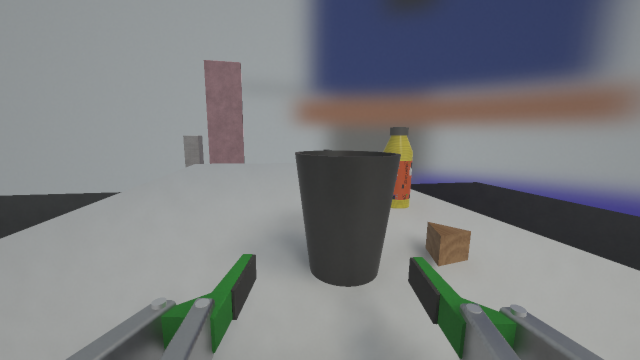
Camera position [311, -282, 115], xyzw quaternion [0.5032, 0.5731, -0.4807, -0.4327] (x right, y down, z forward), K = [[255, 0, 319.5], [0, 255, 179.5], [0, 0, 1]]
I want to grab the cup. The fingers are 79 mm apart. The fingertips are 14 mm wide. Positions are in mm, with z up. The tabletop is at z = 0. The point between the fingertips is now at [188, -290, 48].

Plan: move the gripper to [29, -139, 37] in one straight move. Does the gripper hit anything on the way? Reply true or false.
true

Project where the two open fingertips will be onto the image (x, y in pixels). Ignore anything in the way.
[446, 212] and [521, 214]

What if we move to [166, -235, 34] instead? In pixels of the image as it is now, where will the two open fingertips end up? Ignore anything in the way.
[361, 276] and [495, 279]

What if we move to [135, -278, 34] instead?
[299, 249] and [408, 251]
